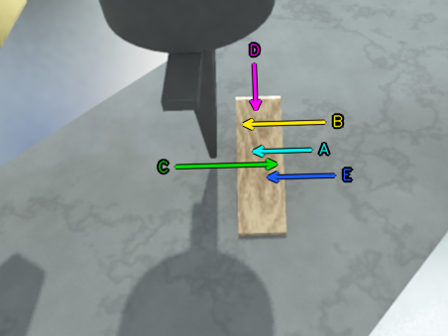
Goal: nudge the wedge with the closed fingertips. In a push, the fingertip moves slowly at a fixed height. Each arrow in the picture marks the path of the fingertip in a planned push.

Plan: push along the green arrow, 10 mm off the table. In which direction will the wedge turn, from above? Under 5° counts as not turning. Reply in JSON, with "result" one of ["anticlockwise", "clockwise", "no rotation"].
{"result": "anticlockwise"}
